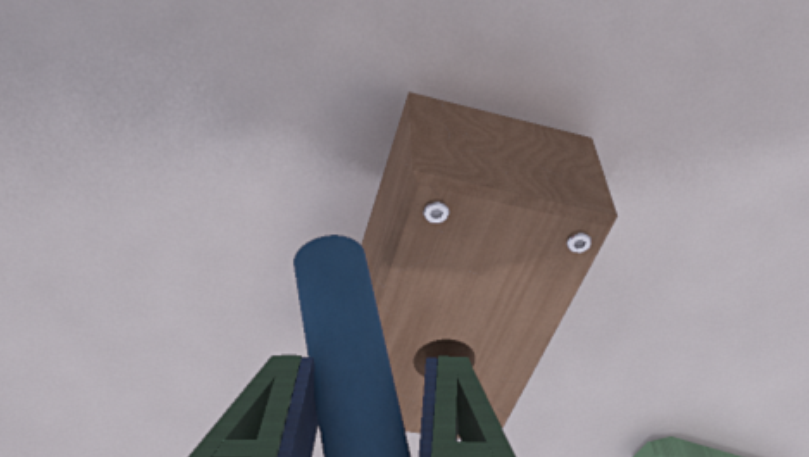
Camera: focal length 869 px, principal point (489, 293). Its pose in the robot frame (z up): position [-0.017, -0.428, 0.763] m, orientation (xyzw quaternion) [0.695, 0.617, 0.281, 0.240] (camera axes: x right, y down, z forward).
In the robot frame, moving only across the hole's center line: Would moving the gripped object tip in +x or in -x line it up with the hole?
+x

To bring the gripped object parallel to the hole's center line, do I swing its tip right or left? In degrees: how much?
10° right

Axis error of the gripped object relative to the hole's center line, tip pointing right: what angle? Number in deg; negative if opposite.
-10

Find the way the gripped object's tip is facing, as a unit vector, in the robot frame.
[-0.14, -0.15, -0.98]

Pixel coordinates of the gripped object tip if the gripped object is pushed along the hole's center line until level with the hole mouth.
(330, 238)

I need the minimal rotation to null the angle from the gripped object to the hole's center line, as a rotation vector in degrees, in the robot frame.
[9, -8, 0]

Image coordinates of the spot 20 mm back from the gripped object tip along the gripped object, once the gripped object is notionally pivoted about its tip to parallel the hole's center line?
(324, 349)

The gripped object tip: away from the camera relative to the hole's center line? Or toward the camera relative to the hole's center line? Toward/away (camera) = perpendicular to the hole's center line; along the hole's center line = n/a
Toward

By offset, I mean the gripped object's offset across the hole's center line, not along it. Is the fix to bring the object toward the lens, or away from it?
Away from the lens, 31.0 mm.

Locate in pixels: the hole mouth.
(444, 360)

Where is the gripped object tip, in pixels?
(329, 260)

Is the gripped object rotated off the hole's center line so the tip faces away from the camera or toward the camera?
Toward

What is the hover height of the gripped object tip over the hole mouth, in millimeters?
5.6

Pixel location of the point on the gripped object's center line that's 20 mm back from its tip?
(348, 357)

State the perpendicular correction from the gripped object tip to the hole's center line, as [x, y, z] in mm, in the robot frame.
[33.5, 15.3, 0.0]

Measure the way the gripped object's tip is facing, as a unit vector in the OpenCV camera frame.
[-0.25, -0.75, 0.61]

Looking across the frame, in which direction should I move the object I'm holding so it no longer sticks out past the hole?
To the right.

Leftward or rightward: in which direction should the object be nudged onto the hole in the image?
Rightward

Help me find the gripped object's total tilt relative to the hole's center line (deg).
12
